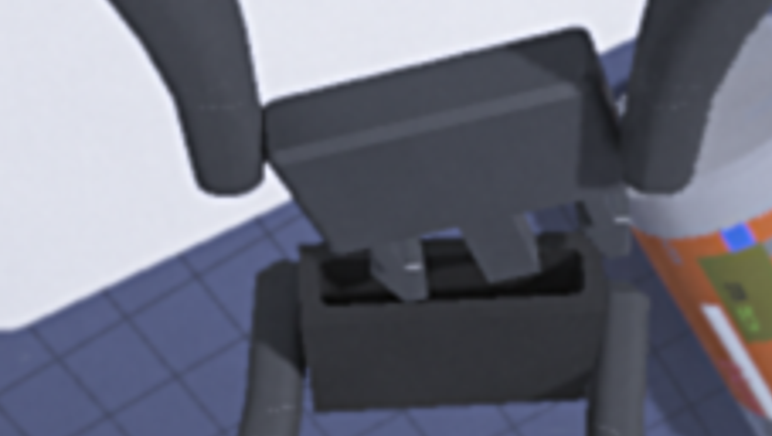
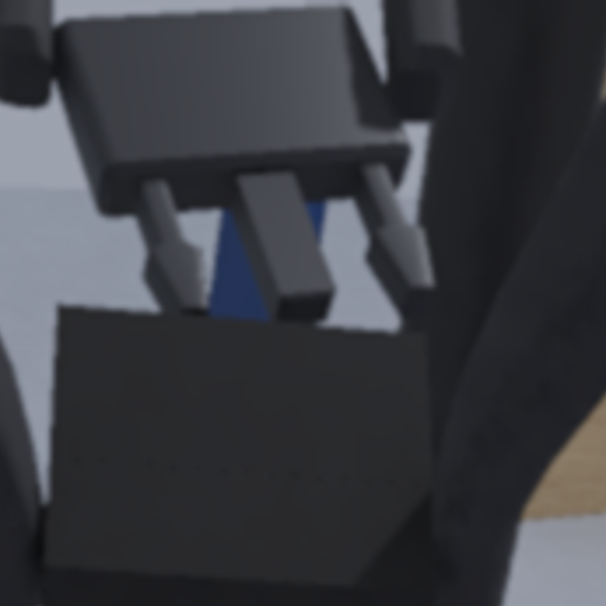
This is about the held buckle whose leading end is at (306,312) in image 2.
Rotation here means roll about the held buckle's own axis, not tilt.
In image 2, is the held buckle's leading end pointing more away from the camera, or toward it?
toward

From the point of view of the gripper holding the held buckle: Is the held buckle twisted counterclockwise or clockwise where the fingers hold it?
counterclockwise

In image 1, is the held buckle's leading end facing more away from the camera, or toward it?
away

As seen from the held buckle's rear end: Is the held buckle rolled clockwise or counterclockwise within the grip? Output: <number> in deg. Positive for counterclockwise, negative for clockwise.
+6

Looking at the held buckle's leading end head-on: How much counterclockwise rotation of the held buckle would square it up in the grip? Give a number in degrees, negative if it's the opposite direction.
+6

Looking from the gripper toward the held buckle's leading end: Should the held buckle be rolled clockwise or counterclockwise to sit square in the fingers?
clockwise
